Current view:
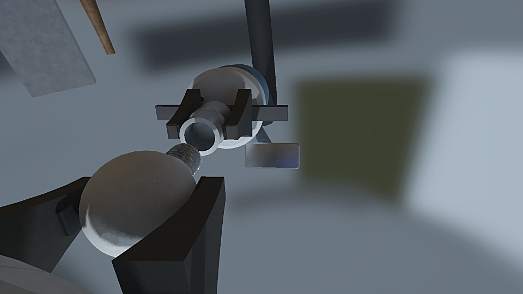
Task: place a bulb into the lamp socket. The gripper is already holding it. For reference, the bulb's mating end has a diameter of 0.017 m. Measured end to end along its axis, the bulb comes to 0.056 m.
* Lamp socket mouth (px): x=199, y=137
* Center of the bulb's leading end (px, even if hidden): x=186, y=157
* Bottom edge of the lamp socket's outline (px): x=201, y=151
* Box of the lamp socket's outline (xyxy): [184, 122, 215, 151]
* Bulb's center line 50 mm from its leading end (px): x=124, y=224
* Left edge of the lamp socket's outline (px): x=184, y=137
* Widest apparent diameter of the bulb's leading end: 31 px
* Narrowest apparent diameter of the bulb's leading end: 26 px
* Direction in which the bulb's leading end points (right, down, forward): [0.07, -0.36, 0.93]
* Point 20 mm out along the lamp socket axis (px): x=188, y=150
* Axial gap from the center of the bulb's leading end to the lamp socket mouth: 19.5 mm
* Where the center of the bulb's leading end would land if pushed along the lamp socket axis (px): x=196, y=144

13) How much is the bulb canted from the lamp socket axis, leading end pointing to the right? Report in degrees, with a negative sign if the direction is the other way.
3

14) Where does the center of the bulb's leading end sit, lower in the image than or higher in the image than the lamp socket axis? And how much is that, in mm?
Lower, 4.5 mm
